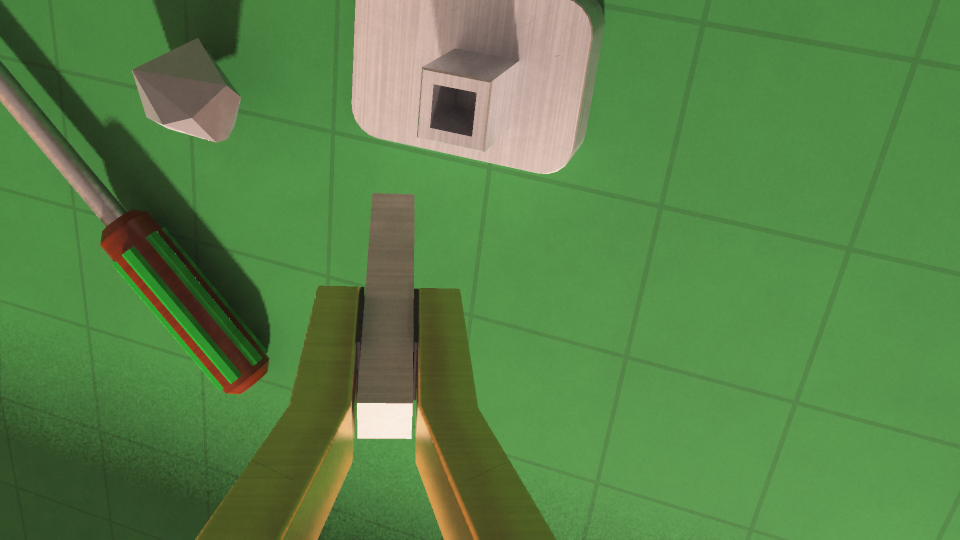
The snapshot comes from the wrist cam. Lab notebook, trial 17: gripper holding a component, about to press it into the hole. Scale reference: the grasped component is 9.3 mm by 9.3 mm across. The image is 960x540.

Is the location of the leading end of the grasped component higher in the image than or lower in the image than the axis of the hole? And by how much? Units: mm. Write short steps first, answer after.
Leading end at (393, 210), hole at (452, 110)
Gap along the axis ≈ 13.1 mm
Pushed straight in, it lands at (415, 191)
Its miss has a component of 84.6 px down in the image
Scale that way ≈ 4.15 px/mm
Offset = 84.6 / 4.15 = 20.4 mm
Answer: 20.4 mm lower
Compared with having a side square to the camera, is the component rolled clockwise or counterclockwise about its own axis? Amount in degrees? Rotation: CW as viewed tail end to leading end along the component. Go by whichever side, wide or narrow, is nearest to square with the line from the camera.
1° counterclockwise
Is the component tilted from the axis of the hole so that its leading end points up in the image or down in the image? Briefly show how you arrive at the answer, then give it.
Leading end at (393, 210)
50 mm back along its center line: (386, 375)
If it were straight, that would be at (279, 311)
The difference has a component of 61.3 px down in the image
At about 4.87 px/mm, that's 61.3 / 4.87 = 12.6 mm
Its tail end leans asin(12.6 / 50) = 15° that way, so its leading end points up in the image
Answer: Up
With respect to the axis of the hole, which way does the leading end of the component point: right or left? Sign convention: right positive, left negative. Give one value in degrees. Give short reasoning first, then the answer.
Leading end at (393, 210)
50 mm back along its center line: (386, 375)
If it were straight, that would be at (279, 311)
The difference has a component of 90.3 px right
At about 5.15 px/mm, that's 90.3 / 5.15 = 17.5 mm
Its tail end leans asin(17.5 / 50) = 20° that way, so its leading end points left
Answer: -20
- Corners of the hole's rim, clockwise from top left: (433, 84), (476, 92), (472, 136), (429, 127)
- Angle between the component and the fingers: 0°
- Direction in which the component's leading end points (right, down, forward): [-0.05, -0.65, 0.76]
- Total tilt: 26°
